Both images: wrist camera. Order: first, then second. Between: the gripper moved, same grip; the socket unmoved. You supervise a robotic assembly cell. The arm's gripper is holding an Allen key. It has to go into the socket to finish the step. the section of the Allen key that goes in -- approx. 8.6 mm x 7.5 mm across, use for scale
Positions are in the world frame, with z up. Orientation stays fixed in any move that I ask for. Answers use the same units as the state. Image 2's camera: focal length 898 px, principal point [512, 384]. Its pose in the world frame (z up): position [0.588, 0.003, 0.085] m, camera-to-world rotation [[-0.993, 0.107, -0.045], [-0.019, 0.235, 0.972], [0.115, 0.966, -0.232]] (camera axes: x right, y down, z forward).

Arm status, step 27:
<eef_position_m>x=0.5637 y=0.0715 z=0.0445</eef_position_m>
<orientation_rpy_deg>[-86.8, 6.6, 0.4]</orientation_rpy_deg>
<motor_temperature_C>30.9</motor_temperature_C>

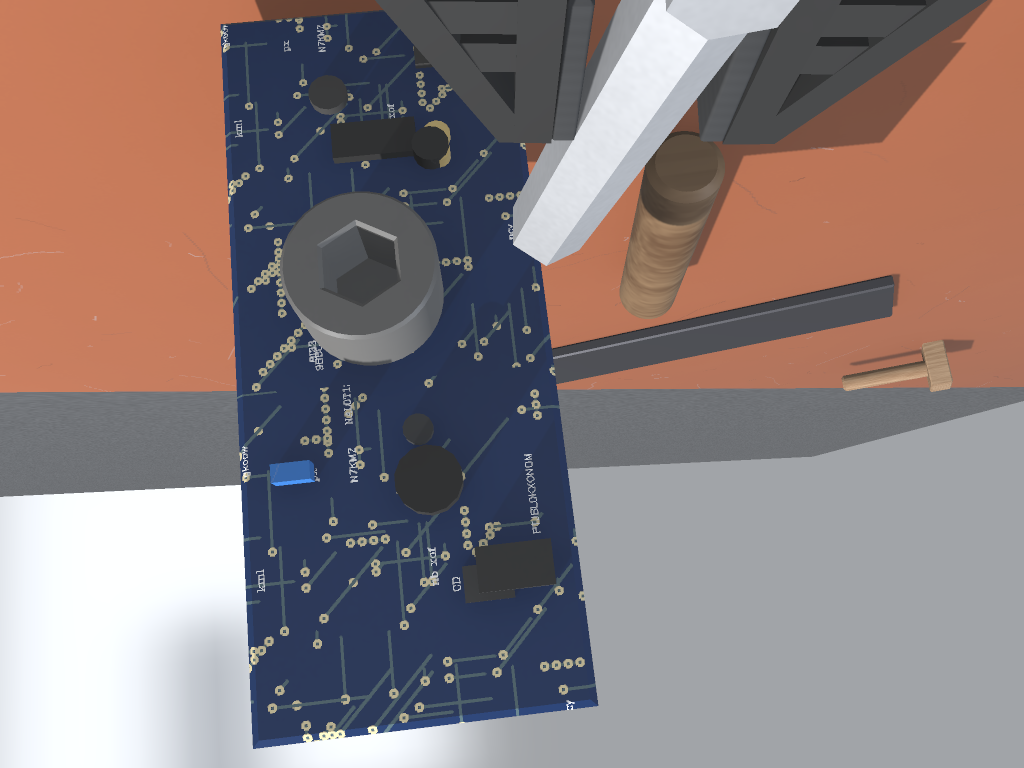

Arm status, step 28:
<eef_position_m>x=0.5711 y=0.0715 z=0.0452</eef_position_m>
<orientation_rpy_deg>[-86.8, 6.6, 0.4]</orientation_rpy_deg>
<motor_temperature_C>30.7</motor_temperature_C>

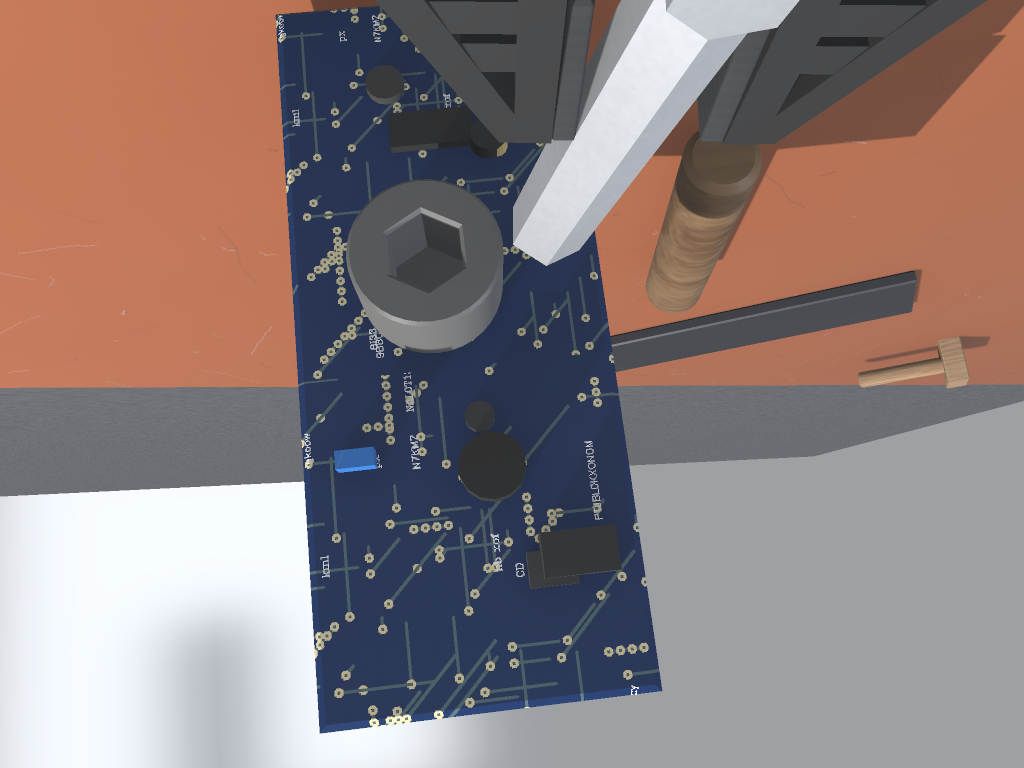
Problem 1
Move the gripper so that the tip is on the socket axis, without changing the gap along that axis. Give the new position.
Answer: x=0.5846 y=0.0715 z=0.0453
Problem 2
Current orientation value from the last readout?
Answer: [-86.8, 6.6, 0.4]
